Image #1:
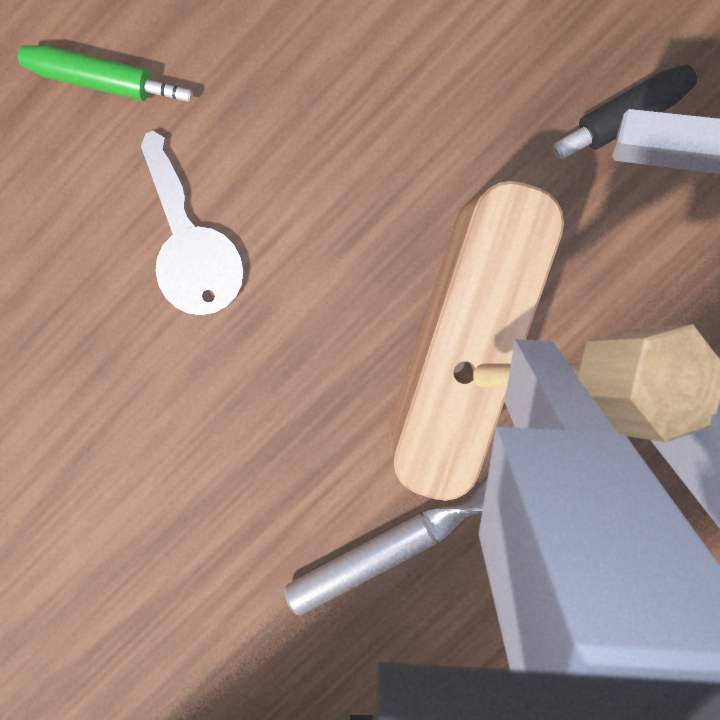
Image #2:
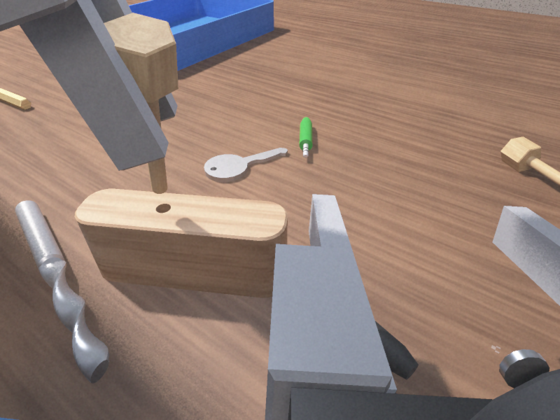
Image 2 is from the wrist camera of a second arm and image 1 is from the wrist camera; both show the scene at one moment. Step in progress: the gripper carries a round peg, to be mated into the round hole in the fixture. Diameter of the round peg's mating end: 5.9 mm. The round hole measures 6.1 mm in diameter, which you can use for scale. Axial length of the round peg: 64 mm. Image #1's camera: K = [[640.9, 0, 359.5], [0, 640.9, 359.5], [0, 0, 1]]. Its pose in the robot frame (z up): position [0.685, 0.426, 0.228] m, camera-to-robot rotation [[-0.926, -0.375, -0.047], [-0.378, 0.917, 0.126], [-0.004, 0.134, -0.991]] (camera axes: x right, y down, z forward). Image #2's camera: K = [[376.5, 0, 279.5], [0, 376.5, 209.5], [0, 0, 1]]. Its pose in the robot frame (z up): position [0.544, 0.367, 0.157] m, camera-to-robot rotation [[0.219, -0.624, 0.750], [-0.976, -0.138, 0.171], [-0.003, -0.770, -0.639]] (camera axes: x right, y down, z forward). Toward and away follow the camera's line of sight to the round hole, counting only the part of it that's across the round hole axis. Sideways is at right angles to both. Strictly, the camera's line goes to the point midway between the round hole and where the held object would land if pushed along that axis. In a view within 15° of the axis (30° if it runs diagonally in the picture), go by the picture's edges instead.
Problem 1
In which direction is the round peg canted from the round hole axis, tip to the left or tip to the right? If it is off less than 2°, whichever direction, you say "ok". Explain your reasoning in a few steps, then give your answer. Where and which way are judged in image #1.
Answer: Tip at [483, 375]
50 mm back along its center line: [620, 380]
If it were straight, that would be at [538, 421]
The difference has a component of 85.5 px to the right
At about 5.84 px/mm, that's 85.5 / 5.84 = 14.6 mm
Its back end leans asin(14.6 / 50) = 17° that way, so its tip points to the left
Final answer: left
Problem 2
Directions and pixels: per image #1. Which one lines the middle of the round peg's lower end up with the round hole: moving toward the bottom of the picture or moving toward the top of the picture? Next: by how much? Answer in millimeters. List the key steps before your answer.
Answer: Tip at [483, 375], round hole at [464, 372]
Gap along the axis ≈ 11.8 mm
Pushed straight in, it lands at [474, 368]
Its miss has a component of 4.2 px toward the top of the picture
Scale that way ≈ 3.72 px/mm
Offset = 4.2 / 3.72 = 1.1 mm
Final answer: 1.1 mm down
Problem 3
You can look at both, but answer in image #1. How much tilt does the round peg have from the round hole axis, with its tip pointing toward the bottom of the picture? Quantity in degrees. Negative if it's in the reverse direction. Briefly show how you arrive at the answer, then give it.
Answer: Tip at [483, 375]
50 mm back along its center line: [620, 380]
If it were straight, that would be at [538, 421]
The difference has a component of 38.4 px toward the top of the picture
At about 5.74 px/mm, that's 38.4 / 5.74 = 6.7 mm
Its back end leans asin(6.7 / 50) = 8° that way, so its tip points toward the bottom of the picture
Final answer: 8
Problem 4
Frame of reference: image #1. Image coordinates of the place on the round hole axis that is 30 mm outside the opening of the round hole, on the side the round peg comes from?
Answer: [486, 393]
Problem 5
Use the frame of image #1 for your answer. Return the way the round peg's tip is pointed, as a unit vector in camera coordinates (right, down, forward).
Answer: [-0.29, 0.01, 0.96]
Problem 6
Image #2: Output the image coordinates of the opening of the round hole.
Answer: [163, 208]
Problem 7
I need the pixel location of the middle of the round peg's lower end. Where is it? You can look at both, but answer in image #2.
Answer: [159, 188]
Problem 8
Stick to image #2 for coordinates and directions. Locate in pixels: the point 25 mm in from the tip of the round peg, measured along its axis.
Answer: [153, 142]
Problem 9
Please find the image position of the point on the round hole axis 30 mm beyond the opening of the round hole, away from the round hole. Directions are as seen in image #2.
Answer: [146, 143]
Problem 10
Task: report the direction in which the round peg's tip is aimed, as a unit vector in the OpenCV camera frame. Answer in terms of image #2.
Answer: [-0.18, 0.56, 0.81]
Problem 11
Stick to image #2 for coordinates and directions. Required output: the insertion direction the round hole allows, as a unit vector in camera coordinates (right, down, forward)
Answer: [0.00, 0.77, 0.64]
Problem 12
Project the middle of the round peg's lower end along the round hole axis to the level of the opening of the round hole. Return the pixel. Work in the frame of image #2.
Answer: [165, 212]
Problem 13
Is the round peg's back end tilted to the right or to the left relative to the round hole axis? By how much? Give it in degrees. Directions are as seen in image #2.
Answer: 4° right
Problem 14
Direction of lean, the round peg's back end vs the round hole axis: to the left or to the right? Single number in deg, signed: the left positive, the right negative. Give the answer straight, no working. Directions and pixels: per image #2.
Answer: -4
